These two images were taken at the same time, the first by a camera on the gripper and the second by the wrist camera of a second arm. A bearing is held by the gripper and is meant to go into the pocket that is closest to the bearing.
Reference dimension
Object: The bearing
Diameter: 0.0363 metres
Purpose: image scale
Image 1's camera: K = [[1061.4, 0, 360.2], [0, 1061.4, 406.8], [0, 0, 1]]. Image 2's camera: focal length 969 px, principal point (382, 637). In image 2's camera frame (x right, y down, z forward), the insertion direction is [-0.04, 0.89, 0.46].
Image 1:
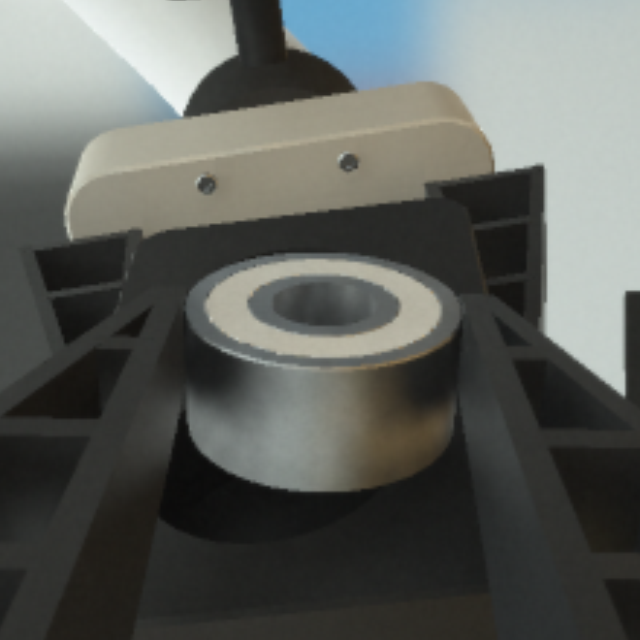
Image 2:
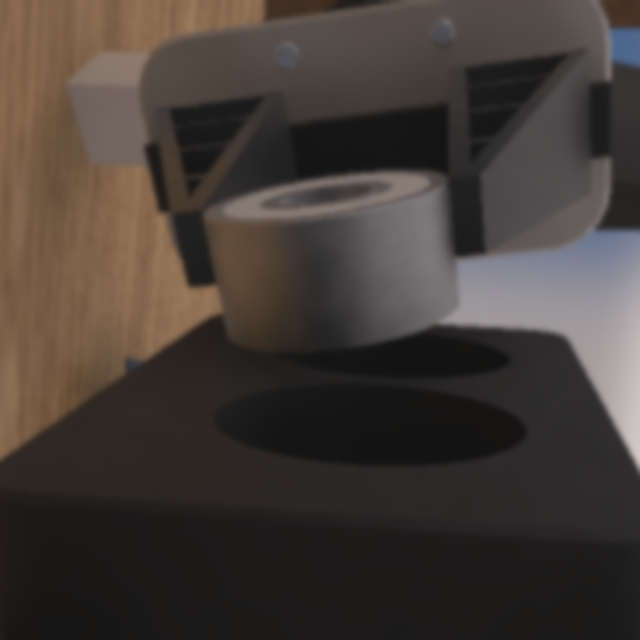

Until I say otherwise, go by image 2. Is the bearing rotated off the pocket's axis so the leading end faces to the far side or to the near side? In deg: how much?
6° to the far side
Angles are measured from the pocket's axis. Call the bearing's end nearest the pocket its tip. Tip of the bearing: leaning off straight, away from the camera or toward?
Away
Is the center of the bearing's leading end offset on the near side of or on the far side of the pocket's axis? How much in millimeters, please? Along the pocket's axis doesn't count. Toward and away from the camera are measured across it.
1 mm to the far side
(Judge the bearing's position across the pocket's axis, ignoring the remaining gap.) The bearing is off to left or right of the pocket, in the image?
Left
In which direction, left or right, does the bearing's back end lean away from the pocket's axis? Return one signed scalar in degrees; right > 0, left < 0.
-10
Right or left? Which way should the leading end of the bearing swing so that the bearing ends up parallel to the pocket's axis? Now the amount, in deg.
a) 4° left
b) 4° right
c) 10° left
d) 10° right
c
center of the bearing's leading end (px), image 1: (321, 417)
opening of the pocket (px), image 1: (270, 451)
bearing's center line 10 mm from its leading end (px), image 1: (323, 352)
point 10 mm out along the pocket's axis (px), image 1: (257, 394)
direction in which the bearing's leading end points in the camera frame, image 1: [-0.04, 0.87, 0.50]
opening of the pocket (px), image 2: (392, 352)
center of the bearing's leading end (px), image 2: (342, 314)
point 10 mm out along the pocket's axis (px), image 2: (396, 284)
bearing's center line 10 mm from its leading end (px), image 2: (333, 246)
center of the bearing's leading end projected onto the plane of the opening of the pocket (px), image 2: (341, 348)
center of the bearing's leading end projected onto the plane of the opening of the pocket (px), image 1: (326, 446)
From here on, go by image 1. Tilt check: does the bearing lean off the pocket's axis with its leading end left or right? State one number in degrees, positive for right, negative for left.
-10
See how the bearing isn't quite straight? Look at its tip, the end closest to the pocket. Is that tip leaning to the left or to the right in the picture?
Left
